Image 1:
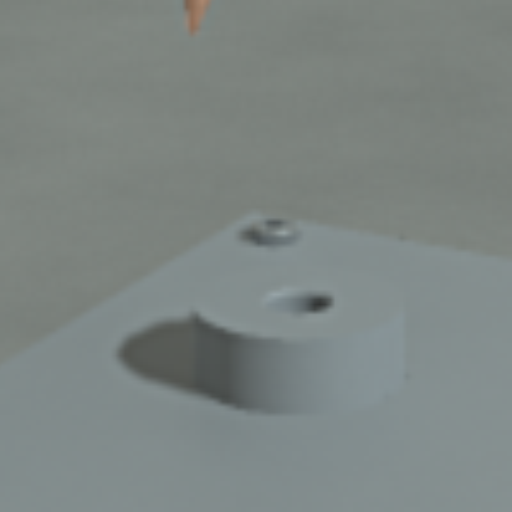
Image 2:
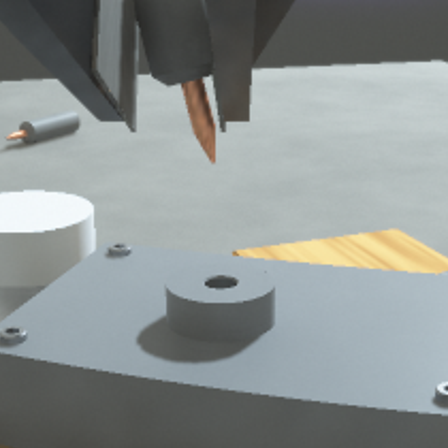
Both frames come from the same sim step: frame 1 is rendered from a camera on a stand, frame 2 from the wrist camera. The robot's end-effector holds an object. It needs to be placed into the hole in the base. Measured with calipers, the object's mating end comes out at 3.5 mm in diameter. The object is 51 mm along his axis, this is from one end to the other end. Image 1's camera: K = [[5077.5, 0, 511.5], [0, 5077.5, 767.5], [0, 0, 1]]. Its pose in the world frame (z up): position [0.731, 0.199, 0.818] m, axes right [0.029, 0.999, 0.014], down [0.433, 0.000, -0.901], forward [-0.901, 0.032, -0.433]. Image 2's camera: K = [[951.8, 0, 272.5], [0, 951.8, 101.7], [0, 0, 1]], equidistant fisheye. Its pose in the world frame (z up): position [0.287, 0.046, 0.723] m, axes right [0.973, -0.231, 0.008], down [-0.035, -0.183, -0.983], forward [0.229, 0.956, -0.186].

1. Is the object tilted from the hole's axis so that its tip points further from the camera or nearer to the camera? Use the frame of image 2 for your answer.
Nearer
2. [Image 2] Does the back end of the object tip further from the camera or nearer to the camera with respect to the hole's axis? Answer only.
Further
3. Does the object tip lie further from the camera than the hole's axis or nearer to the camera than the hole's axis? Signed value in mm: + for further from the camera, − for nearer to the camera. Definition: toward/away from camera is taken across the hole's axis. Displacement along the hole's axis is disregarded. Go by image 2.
-9
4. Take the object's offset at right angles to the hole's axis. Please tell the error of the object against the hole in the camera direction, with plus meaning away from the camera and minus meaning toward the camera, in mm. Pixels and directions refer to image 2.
-9 mm
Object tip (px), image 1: (191, 34)
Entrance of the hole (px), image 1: (298, 301)
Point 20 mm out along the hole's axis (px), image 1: (297, 81)
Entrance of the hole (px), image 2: (220, 282)
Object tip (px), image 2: (213, 163)
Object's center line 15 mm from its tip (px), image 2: (188, 68)
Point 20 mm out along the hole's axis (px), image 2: (219, 168)
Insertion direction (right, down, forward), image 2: [-0.01, 0.98, 0.19]
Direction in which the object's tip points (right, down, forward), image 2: [0.25, 0.97, 0.08]
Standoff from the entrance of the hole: 23 mm
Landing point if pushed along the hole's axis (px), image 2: (214, 303)
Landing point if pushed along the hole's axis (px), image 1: (195, 290)
